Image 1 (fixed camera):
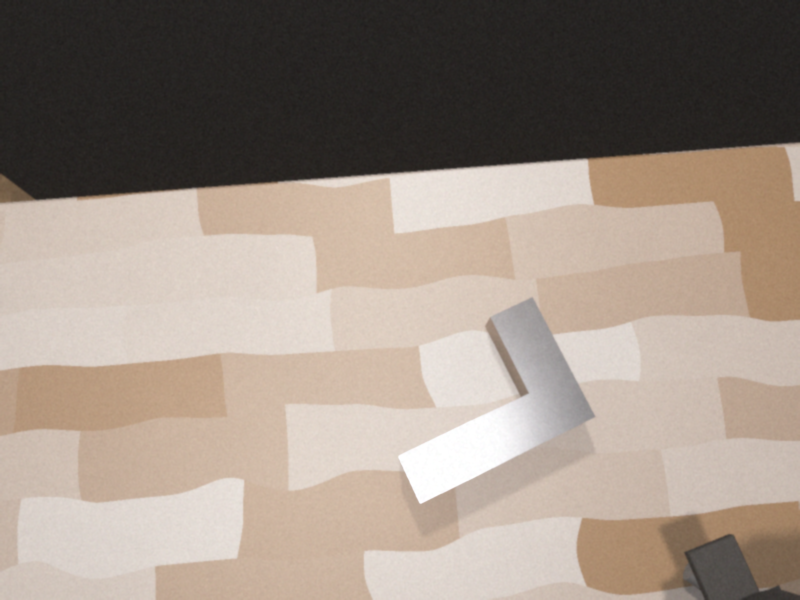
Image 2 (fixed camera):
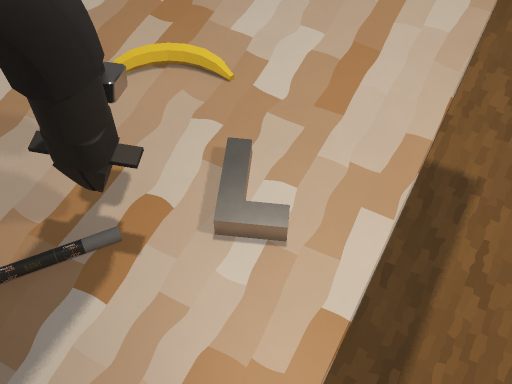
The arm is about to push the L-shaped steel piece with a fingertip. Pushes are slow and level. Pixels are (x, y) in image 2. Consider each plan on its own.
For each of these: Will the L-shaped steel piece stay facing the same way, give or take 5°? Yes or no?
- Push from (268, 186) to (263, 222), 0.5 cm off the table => No
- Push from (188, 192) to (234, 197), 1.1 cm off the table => Yes
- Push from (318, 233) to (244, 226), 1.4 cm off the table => No
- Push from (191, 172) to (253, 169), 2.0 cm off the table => No
